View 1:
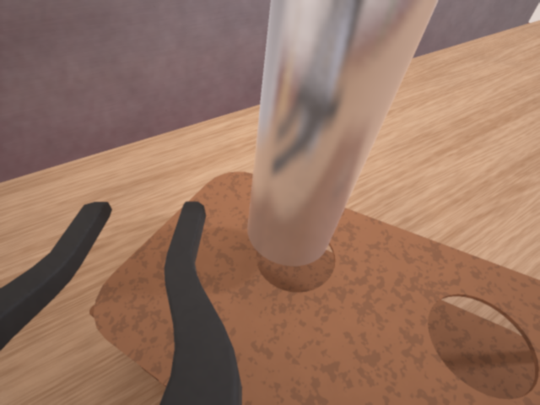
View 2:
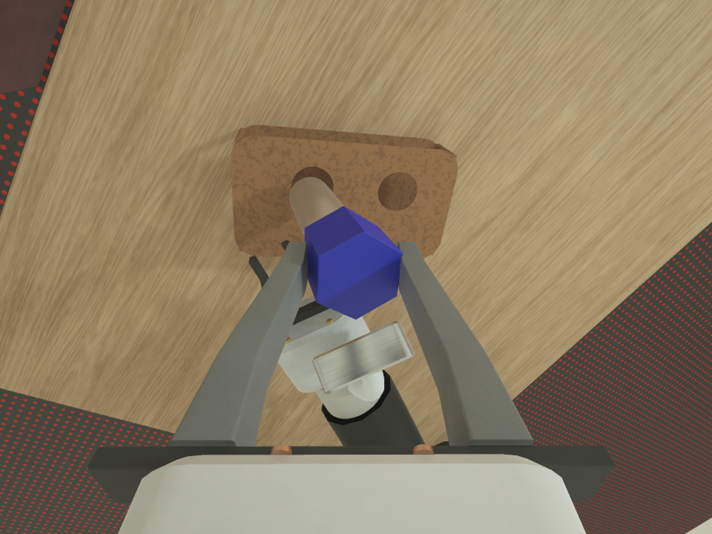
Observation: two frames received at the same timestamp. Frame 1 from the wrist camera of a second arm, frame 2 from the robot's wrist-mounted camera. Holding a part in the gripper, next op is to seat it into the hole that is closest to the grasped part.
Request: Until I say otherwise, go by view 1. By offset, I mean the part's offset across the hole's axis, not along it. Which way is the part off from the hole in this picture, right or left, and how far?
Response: Left, 3.5 mm

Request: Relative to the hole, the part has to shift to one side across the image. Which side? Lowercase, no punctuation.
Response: right

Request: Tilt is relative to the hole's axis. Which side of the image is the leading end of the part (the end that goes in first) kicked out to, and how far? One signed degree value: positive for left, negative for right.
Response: 7°

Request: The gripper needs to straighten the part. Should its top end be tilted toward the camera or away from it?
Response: toward

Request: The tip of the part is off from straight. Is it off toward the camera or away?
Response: toward

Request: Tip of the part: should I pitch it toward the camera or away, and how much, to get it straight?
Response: Away, 2°
